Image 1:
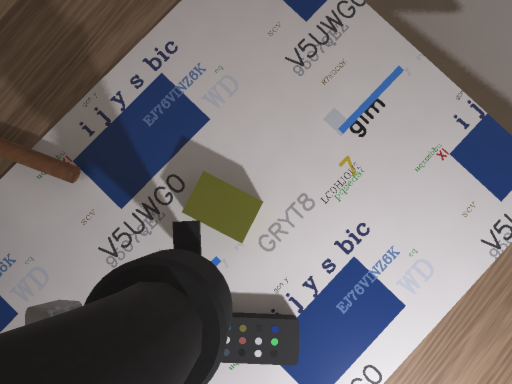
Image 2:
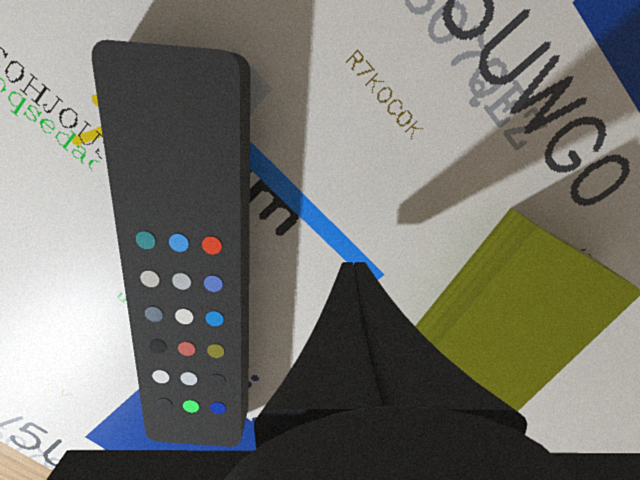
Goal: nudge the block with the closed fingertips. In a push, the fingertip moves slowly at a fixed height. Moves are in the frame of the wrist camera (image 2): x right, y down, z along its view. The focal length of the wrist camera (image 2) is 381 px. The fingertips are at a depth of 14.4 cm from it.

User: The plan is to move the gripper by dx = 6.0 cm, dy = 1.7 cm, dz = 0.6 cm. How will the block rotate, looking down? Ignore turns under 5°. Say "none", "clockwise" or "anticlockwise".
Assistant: none

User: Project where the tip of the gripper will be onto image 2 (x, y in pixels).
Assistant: (504, 312)

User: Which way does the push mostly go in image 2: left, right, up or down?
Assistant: right

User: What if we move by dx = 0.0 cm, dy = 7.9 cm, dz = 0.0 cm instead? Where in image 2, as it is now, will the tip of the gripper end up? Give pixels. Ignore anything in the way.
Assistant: (353, 479)

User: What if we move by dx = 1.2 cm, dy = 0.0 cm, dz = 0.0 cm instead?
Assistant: (386, 270)
